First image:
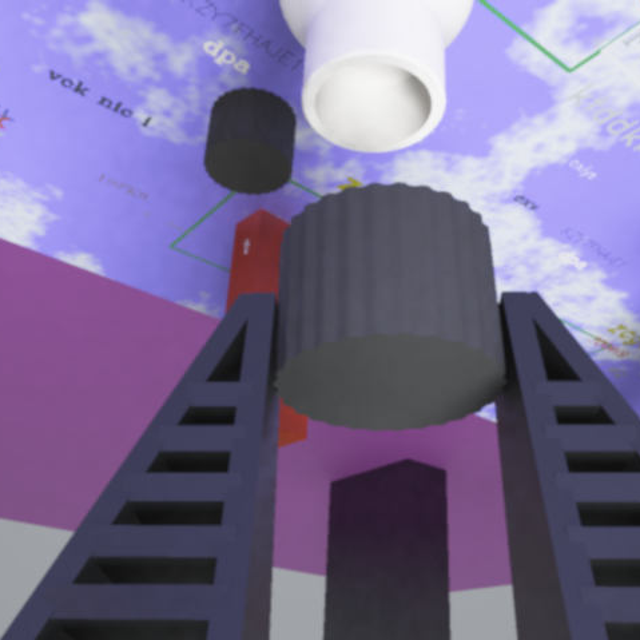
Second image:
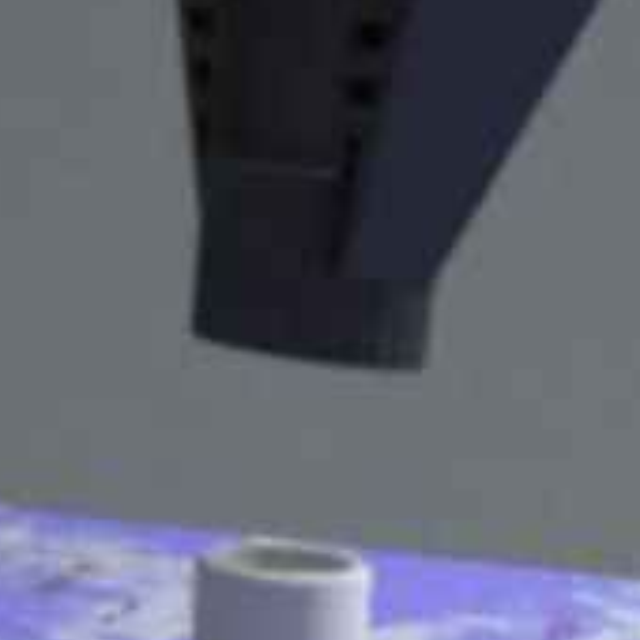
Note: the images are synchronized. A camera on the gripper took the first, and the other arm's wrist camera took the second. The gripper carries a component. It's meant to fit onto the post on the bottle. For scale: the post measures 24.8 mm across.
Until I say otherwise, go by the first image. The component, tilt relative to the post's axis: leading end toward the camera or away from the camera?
Away
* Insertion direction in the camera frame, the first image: [0.04, -0.89, 0.46]
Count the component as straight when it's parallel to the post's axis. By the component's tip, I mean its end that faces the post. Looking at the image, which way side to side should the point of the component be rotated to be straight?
Right
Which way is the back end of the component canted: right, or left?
It's canted right.
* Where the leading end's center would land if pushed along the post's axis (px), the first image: (387, 102)
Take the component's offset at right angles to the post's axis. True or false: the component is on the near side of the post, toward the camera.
True
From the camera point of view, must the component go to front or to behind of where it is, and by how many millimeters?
To behind, 1.2 mm
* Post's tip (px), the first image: (373, 107)
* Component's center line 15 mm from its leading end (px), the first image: (387, 335)
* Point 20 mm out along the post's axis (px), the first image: (370, 201)
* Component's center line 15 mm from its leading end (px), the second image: (320, 240)
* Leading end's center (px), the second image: (309, 350)
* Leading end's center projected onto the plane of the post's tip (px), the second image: (299, 563)
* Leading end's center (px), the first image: (384, 249)
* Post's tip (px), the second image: (283, 559)
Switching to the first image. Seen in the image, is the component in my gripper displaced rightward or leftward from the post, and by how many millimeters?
Rightward, 2.4 mm
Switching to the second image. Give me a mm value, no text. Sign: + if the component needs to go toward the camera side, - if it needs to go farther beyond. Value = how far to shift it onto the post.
-1.5
